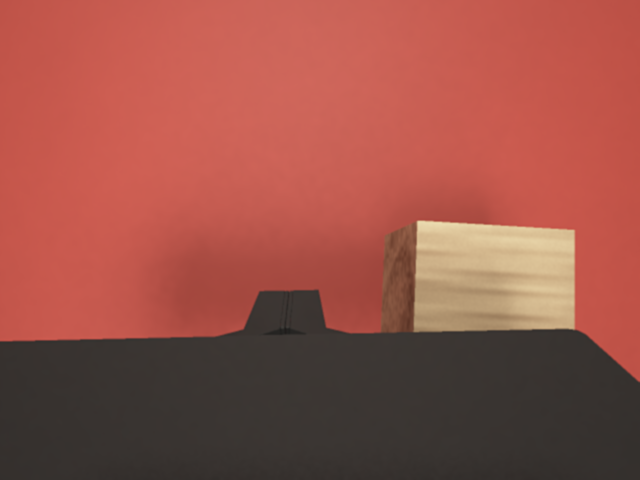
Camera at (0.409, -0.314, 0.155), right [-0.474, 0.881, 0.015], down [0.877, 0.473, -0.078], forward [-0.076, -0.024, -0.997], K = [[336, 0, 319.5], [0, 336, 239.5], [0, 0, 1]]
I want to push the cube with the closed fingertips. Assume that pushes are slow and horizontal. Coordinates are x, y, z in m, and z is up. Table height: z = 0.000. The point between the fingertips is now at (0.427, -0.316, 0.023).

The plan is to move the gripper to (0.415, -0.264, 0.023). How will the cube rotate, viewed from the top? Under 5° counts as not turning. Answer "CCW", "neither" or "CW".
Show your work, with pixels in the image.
The push goes from (289, 303) to (423, 341).
In the image, it goes mostly right.
The center of mass is at (460, 297).
The push's line passes below the center of mass.
Pushing right, below the center of mass, turns it counterclockwise.
Answer: CCW
